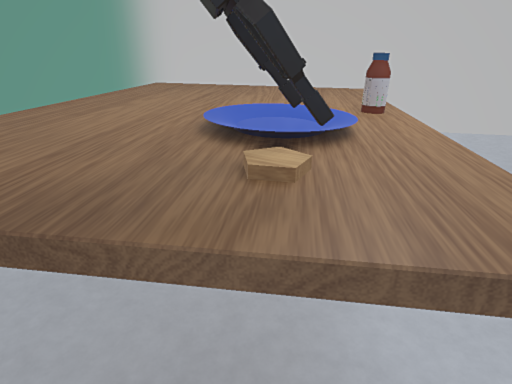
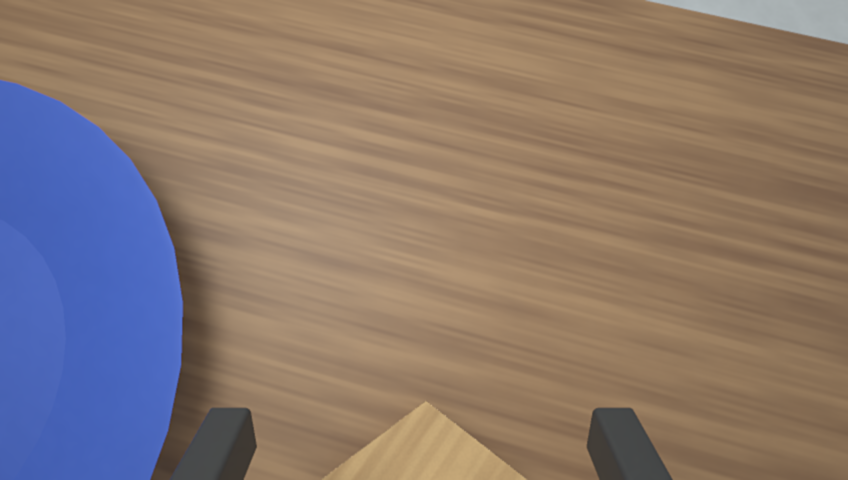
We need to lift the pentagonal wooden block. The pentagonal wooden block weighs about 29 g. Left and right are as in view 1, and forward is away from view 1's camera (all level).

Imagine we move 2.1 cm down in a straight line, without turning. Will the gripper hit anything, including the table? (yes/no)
no
